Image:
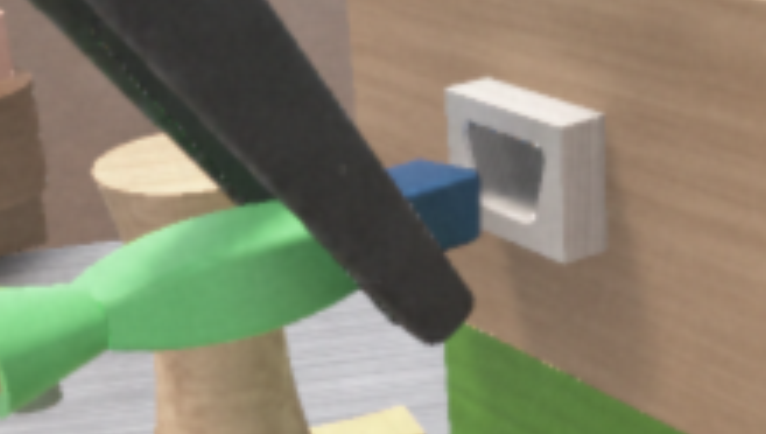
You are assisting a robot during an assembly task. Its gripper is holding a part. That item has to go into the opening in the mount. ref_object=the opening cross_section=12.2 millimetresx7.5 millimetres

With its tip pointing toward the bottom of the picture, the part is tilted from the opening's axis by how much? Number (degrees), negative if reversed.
-1
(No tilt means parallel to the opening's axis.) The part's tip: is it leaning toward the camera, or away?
toward
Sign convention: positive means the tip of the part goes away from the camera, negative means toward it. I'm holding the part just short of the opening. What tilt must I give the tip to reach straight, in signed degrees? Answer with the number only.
5
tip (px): [454, 199]
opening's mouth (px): [503, 174]
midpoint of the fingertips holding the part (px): [361, 261]
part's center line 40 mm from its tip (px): [56, 329]
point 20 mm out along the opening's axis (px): [322, 227]
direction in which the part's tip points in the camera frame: [0.87, -0.32, 0.37]
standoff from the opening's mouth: 4.7 mm
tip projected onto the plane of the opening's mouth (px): [495, 187]
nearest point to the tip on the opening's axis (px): [462, 186]
